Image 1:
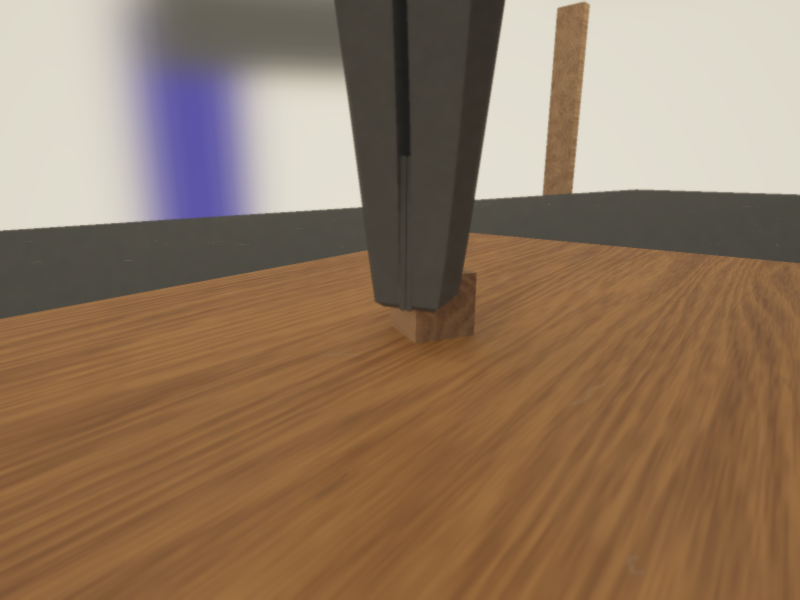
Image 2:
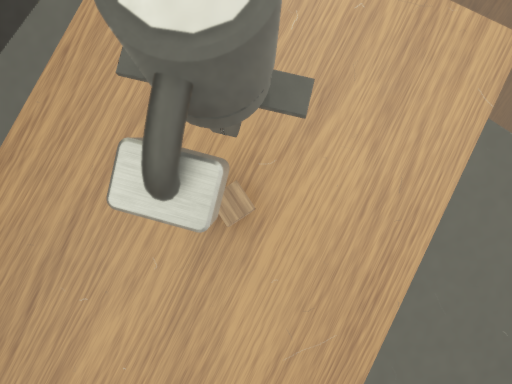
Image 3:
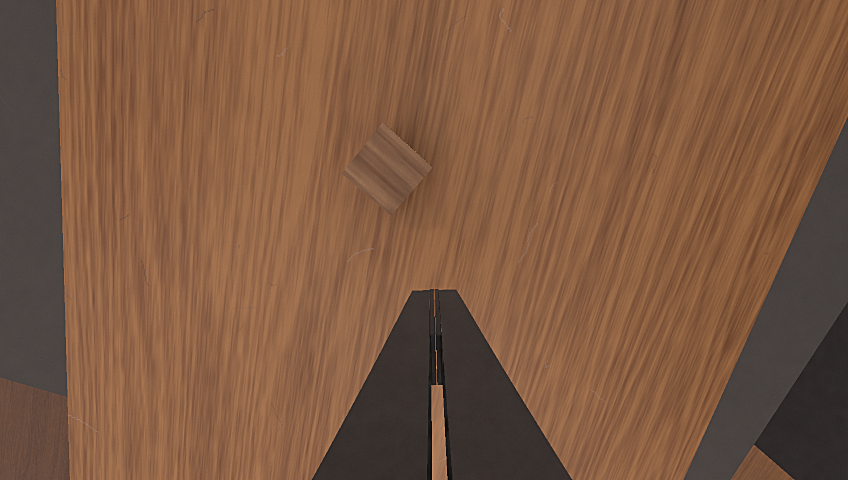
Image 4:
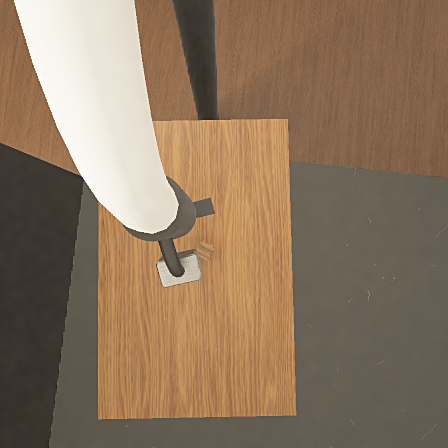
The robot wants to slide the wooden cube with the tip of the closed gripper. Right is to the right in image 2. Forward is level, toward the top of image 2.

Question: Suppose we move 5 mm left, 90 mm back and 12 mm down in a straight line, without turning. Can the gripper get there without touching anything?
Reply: No.
